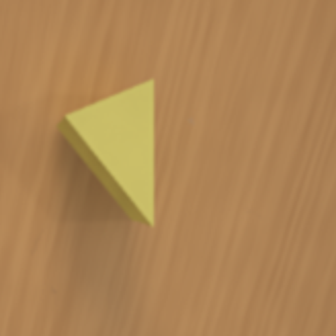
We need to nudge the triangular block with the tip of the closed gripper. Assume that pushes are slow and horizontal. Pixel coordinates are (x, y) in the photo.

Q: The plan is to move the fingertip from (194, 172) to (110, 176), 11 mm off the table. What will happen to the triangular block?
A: It slides, and turns clockwise by about 30° (seen from above).
